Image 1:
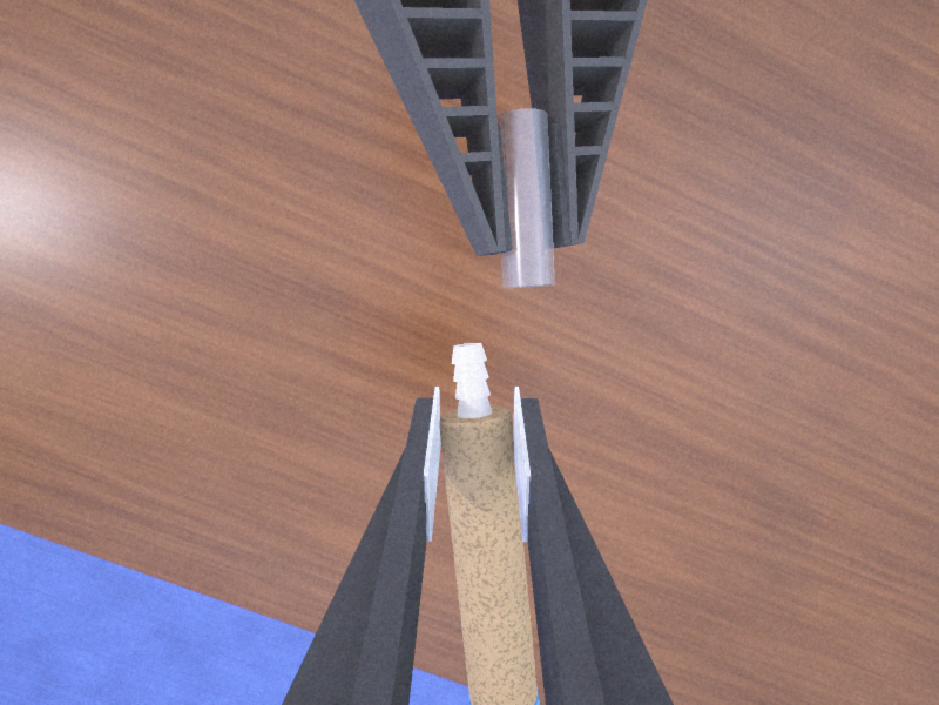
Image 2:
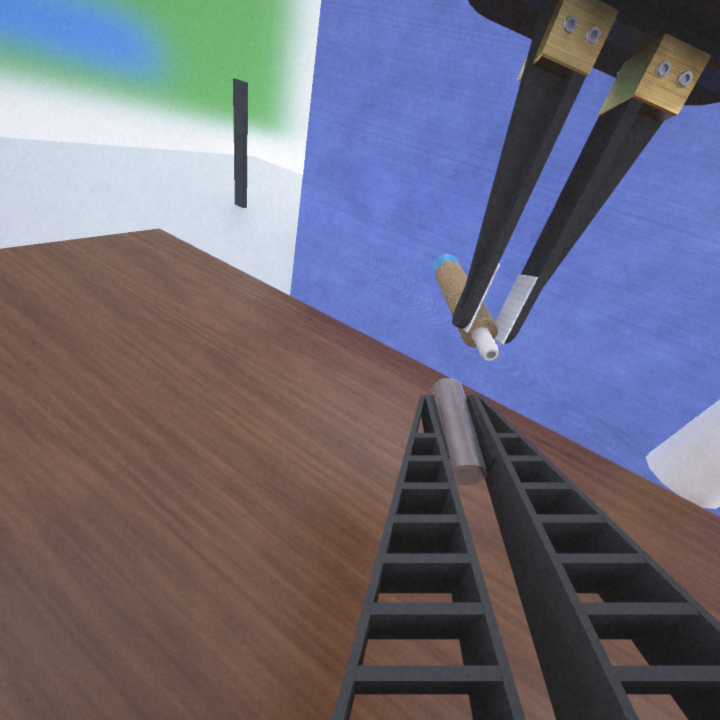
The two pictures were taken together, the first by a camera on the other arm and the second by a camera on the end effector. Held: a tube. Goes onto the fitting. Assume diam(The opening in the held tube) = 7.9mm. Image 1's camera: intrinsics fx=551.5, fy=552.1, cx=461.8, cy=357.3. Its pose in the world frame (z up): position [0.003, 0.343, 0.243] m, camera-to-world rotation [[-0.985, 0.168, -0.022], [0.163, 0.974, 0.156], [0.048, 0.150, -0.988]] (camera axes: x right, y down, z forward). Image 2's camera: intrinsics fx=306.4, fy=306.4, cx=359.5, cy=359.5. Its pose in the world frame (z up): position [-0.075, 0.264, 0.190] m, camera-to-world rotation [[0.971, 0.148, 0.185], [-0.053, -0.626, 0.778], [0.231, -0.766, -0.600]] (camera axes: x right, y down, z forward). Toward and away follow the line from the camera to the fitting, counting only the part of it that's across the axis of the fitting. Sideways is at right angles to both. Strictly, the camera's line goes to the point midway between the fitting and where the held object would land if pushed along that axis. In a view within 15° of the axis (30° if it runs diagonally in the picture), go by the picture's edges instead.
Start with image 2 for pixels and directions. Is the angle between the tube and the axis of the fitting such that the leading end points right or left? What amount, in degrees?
Right, 2.4 deg

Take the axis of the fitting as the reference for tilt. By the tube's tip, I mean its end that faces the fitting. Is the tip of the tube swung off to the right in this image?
Yes.
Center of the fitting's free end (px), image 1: (467, 345)
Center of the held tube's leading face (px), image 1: (529, 287)
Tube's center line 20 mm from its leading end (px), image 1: (524, 197)
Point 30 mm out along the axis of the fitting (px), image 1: (452, 196)
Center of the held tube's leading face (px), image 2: (446, 388)
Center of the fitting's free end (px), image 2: (491, 354)
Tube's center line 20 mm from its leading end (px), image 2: (456, 429)
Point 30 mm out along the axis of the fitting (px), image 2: (520, 411)
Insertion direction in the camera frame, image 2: [0.01, -0.63, 0.78]
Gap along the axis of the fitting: 0.010 m
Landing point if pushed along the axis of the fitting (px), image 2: (441, 371)
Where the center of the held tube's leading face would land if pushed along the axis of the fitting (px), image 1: (532, 331)

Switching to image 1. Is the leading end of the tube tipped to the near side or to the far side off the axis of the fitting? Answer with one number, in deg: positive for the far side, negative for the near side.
-1.3

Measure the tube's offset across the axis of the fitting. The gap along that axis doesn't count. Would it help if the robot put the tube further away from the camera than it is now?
No

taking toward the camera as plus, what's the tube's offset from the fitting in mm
-14 mm
